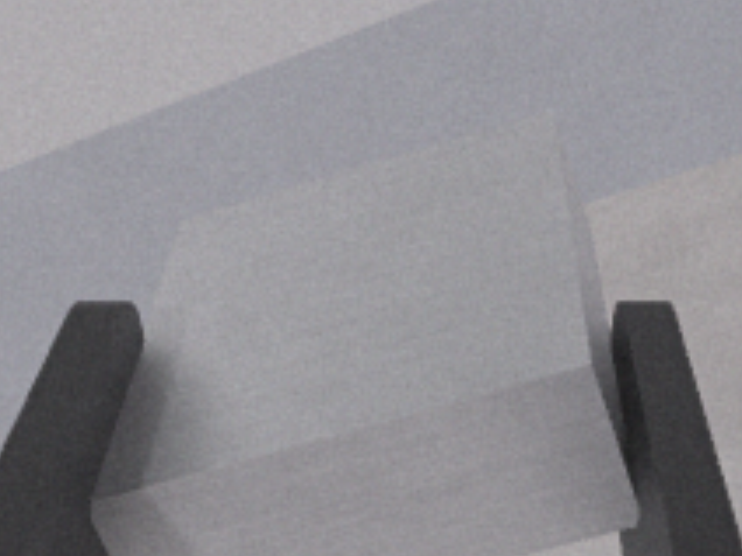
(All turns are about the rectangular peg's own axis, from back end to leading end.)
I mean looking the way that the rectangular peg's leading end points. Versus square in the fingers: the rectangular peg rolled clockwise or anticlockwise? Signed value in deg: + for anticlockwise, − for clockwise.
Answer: 18

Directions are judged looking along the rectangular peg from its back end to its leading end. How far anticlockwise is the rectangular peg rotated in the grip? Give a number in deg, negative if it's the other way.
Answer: 18

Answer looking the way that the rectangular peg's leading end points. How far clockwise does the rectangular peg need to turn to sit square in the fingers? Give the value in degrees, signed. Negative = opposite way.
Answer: 18
